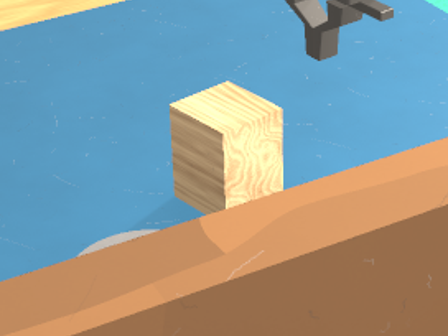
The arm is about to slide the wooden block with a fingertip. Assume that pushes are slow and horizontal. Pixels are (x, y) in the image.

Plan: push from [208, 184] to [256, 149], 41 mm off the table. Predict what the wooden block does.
It slides, and turns counterclockwise by about 35° (seen from above).

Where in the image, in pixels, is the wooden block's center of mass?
[227, 153]

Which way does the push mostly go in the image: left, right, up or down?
right
